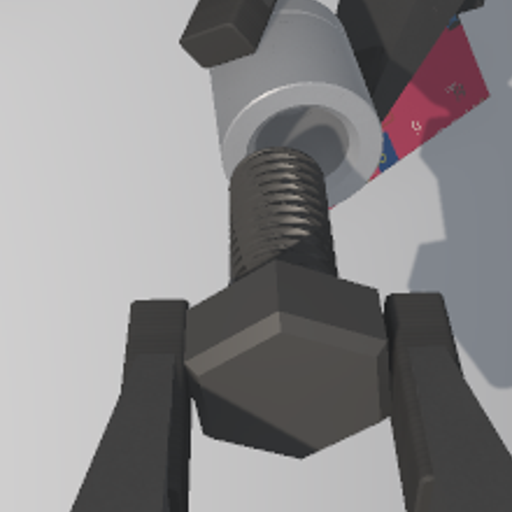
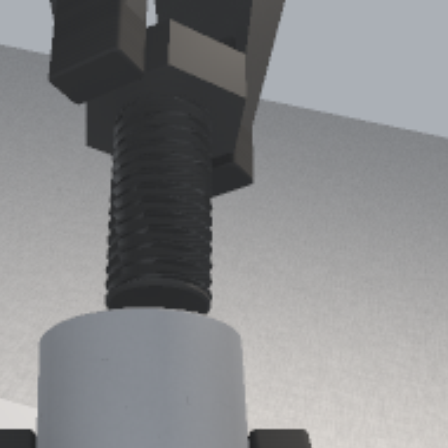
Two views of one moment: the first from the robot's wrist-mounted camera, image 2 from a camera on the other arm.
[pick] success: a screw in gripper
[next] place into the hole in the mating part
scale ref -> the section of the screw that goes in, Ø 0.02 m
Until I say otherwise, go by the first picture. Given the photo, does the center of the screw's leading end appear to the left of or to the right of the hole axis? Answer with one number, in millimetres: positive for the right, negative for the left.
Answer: -6.7
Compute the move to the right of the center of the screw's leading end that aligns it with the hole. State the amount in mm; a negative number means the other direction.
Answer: 6.7
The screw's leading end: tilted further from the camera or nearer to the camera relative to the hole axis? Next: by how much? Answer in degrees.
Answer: further, 1.0°
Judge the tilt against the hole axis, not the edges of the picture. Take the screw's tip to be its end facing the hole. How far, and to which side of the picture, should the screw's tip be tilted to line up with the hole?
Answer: 4.8° to the left
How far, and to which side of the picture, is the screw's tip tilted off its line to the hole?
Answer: 4.8° to the right
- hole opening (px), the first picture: (303, 152)
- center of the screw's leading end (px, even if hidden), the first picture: (277, 183)
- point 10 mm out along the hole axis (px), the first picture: (310, 181)
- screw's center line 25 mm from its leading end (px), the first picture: (282, 268)
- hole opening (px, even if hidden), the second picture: (139, 343)
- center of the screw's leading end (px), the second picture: (157, 308)
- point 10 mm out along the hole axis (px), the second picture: (139, 290)
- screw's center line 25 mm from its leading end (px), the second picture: (161, 192)
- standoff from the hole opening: 8.9 mm
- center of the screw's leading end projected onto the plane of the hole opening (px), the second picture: (159, 354)
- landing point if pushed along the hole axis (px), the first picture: (271, 157)
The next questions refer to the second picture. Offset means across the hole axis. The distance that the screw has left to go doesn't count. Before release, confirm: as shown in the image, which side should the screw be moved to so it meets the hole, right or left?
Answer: Left
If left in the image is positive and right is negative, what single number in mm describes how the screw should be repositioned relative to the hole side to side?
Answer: +3.3 mm
